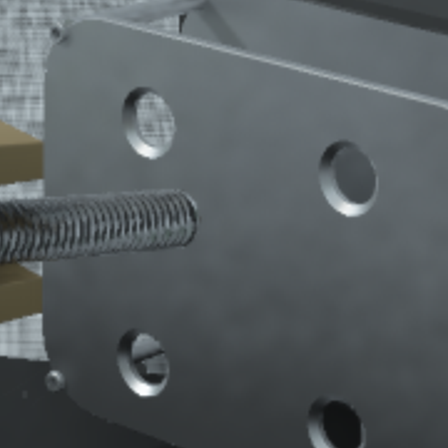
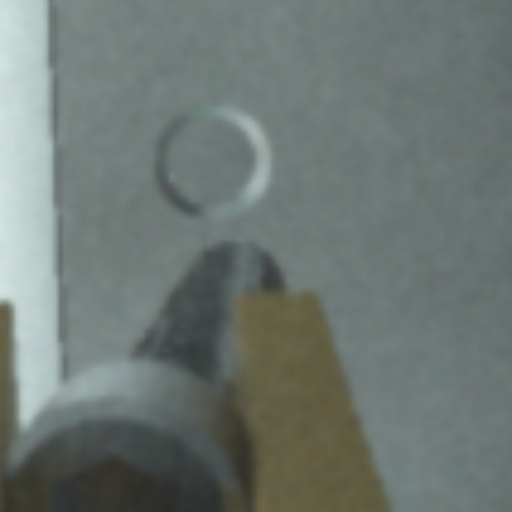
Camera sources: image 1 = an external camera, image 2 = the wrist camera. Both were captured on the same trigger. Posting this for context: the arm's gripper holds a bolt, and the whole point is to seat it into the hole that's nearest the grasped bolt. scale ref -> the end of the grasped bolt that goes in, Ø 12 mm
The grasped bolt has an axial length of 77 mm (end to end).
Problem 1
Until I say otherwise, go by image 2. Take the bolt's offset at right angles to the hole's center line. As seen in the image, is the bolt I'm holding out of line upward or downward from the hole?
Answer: downward
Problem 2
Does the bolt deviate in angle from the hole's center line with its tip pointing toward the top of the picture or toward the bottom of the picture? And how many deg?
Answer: 1 deg down
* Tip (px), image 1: (178, 218)
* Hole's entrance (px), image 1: (348, 178)
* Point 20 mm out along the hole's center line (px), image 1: (286, 198)
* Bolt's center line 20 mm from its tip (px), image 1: (112, 223)
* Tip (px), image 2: (235, 289)
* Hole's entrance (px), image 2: (212, 163)
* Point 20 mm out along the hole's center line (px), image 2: (221, 192)
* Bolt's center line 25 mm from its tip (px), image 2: (207, 344)
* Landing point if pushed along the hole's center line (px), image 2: (212, 205)
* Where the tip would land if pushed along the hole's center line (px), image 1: (326, 171)
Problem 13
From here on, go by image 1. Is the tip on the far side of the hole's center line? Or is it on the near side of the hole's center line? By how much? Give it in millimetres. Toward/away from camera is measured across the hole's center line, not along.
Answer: 5.2 mm to the far side
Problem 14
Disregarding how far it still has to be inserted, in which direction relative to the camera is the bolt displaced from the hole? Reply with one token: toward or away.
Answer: away
